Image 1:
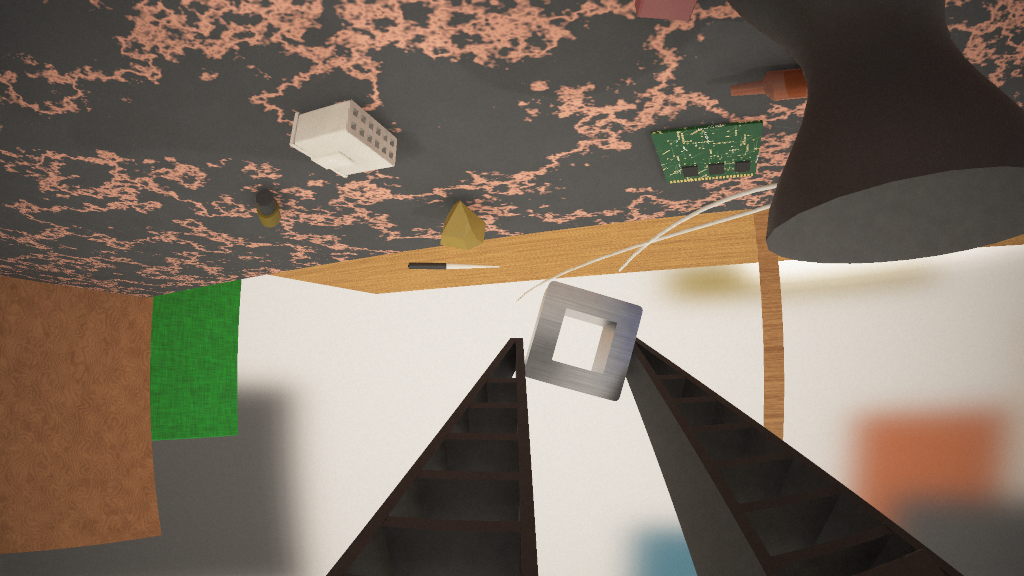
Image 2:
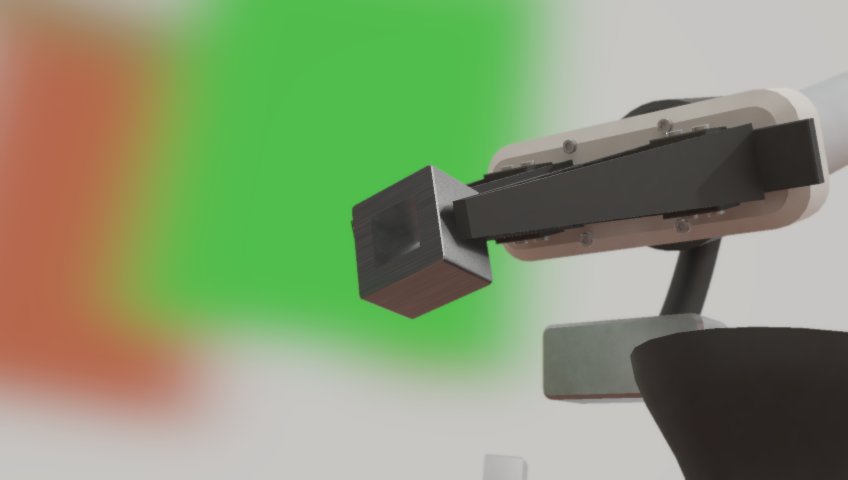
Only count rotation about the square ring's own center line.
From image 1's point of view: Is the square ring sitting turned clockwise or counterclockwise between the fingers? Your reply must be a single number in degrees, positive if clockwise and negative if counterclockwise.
16.2
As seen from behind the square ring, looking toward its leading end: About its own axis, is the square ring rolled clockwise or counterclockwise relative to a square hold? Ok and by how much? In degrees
clockwise, 16.2°
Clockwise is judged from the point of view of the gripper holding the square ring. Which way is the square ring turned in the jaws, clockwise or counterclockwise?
clockwise
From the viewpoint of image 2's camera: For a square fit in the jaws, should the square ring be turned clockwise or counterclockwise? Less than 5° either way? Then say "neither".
clockwise
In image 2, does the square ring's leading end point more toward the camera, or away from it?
toward
